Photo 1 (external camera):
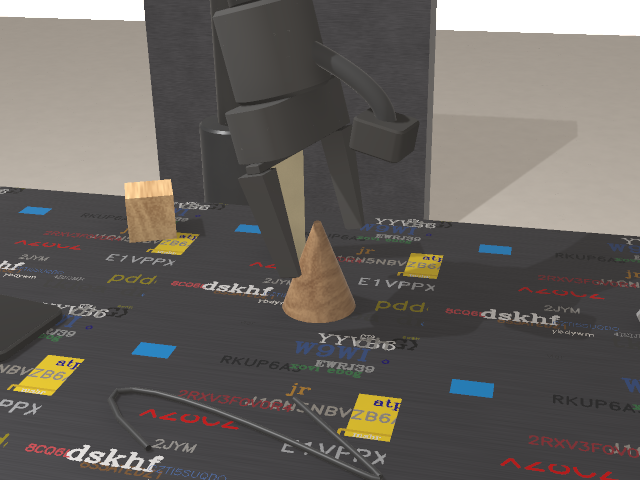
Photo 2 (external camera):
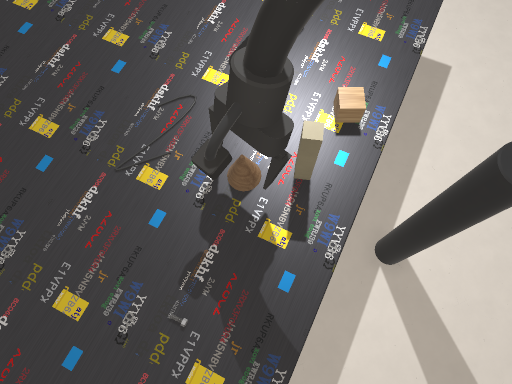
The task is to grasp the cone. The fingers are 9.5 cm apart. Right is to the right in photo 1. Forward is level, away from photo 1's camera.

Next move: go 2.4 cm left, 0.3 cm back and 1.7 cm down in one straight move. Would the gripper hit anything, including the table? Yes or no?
No
